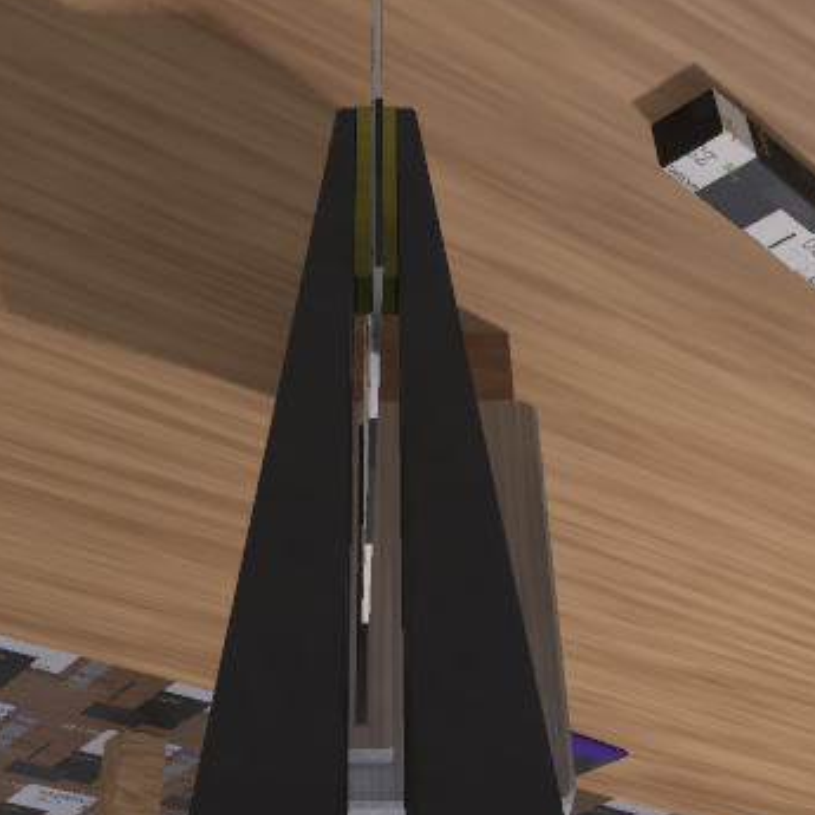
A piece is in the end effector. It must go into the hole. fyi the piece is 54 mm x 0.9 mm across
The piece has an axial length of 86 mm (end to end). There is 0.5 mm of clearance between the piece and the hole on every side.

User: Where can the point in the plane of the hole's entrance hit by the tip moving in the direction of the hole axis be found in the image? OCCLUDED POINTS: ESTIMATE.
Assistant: (367, 572)
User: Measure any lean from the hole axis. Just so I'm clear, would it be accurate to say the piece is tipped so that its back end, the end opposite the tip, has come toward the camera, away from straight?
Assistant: Yes
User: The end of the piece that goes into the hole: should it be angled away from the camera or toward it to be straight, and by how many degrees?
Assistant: Toward the camera, 2.0°
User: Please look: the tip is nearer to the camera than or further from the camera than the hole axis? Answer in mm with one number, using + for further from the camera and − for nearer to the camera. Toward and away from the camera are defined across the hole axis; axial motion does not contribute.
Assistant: -2.4
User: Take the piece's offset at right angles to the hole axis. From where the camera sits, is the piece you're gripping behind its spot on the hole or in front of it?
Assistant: In front
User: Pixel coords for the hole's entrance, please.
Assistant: (362, 559)
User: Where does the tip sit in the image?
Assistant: (366, 447)
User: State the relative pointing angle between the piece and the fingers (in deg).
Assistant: 88.0°
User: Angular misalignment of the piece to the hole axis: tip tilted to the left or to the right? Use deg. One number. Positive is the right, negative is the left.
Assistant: -1.2
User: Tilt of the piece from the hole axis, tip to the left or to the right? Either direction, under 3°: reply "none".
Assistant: none
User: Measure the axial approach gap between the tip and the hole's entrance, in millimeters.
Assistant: 42.3 mm
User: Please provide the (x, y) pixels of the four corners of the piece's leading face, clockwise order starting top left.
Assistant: (364, 309), (370, 309), (368, 612), (362, 612)
